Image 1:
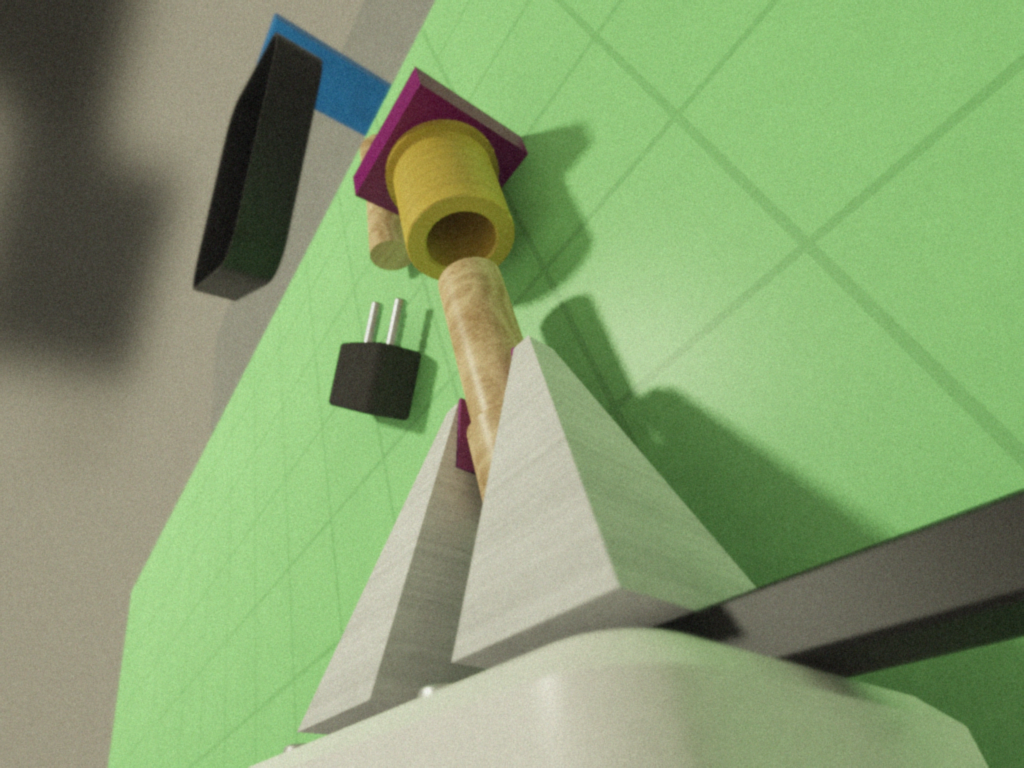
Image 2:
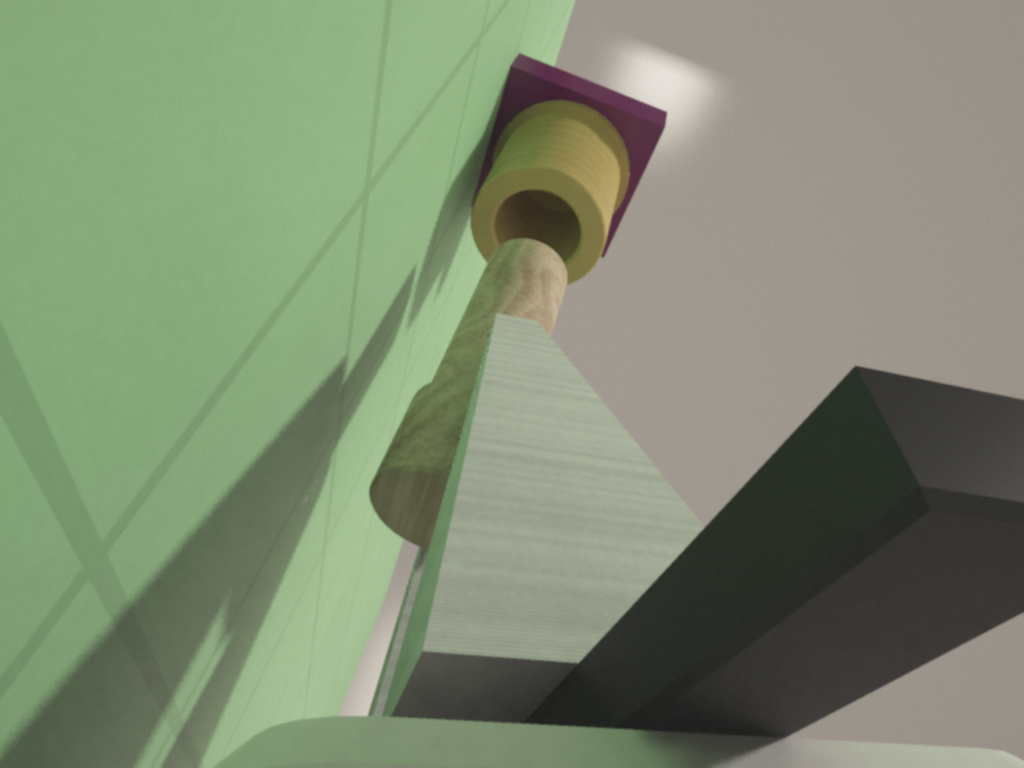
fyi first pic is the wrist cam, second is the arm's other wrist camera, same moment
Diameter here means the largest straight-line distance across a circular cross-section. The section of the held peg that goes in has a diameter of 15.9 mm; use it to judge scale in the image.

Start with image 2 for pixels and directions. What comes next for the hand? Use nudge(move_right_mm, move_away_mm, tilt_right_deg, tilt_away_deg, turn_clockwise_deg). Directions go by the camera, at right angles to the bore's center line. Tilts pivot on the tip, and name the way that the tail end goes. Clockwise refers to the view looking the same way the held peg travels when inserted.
nudge(-1.3, -0.1, 0, 0, 0)
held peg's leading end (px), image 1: (470, 282)
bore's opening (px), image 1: (462, 242)
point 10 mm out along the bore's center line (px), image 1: (469, 269)
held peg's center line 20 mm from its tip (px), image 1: (488, 344)
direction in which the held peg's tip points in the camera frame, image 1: [-0.25, -0.81, 0.53]
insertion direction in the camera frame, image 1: [-0.24, -0.81, 0.53]
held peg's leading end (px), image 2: (527, 274)
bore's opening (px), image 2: (536, 232)
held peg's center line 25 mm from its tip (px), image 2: (495, 355)
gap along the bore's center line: 15.3 mm
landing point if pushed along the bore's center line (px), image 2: (542, 234)
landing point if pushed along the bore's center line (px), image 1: (458, 240)
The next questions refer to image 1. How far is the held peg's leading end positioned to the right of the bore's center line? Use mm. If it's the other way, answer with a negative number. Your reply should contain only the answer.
-0.8
